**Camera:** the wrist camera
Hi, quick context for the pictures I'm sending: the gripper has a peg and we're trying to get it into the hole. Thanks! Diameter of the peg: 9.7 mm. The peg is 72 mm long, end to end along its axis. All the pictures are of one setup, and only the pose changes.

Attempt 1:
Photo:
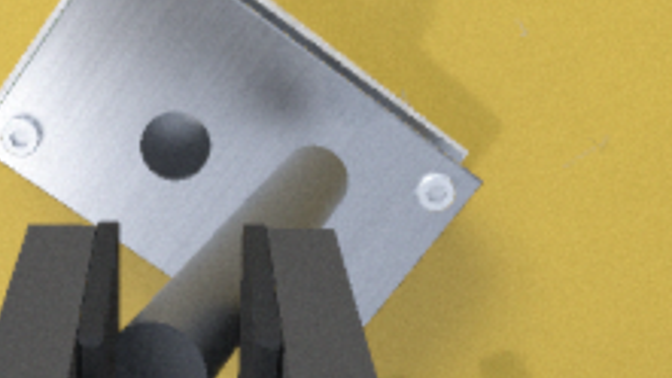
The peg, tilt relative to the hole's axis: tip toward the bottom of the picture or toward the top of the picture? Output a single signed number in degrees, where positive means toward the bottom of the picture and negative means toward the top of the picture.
0.4
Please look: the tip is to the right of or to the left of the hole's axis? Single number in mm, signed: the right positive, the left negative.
19.2
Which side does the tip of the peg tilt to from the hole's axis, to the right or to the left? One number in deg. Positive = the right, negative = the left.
16.1

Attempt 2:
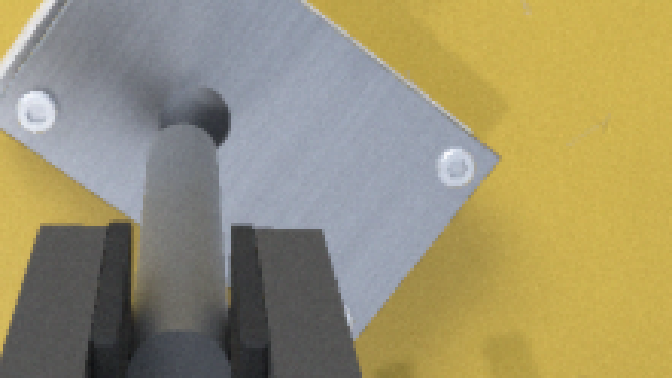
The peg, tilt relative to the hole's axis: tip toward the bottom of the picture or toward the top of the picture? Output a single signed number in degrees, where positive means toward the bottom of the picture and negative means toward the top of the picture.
-3.4
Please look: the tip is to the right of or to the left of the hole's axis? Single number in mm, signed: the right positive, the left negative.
-3.8
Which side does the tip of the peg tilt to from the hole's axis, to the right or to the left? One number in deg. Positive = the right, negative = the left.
6.0

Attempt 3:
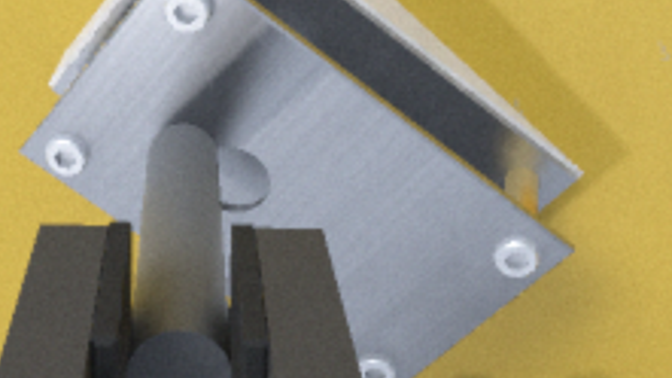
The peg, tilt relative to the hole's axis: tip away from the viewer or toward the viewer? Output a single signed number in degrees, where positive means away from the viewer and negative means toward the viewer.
21.1
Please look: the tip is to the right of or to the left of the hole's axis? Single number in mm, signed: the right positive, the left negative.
-7.5
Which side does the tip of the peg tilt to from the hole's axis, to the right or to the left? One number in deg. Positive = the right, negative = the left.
-6.1
